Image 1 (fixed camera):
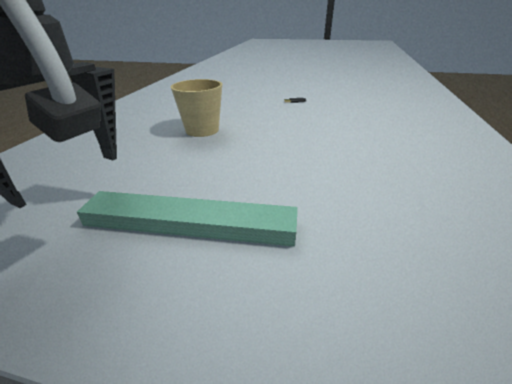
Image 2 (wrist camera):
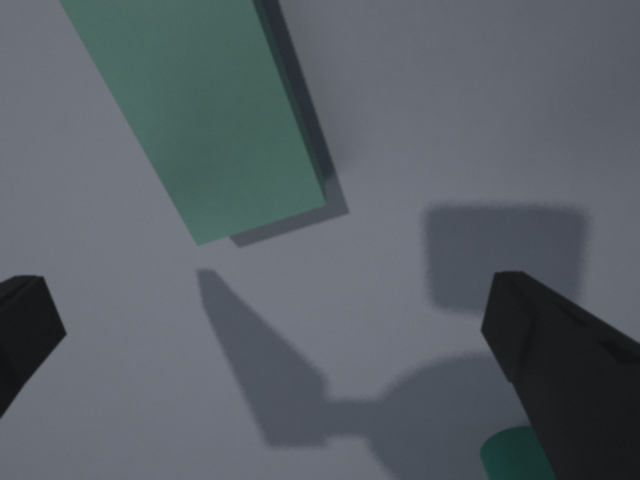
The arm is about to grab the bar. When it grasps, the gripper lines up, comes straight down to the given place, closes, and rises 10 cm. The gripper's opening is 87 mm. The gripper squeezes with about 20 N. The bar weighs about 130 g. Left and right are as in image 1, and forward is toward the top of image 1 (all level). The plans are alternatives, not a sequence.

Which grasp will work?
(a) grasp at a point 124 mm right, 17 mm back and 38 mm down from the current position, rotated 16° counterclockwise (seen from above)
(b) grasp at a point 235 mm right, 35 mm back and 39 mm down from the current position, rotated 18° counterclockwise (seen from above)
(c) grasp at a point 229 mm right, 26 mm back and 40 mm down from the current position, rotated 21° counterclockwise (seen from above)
(a)

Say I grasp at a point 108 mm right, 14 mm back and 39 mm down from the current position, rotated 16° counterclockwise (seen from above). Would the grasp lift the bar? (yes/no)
yes

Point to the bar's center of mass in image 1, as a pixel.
(188, 216)

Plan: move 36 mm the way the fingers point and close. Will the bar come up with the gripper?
No

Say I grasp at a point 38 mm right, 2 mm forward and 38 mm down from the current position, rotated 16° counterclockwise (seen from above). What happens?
It's held firmly, and lifts cleanly.

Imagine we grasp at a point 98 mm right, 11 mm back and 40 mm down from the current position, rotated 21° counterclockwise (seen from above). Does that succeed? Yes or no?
Yes

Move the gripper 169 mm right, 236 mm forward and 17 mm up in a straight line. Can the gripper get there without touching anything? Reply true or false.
true

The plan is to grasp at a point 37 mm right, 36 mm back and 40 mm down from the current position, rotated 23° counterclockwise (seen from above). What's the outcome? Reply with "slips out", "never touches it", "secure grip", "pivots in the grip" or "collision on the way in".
collision on the way in

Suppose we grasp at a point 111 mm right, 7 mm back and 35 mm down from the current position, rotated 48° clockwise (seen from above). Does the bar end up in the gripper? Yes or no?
No

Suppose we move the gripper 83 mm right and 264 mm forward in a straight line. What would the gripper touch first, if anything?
The cup

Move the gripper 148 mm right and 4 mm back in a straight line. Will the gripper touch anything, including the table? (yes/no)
no

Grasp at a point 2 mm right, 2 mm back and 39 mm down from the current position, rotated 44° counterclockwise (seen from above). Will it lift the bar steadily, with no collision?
No

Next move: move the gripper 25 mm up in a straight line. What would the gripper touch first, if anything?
Nothing

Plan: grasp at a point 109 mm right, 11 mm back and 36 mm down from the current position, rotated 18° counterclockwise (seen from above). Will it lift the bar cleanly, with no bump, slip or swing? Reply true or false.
true
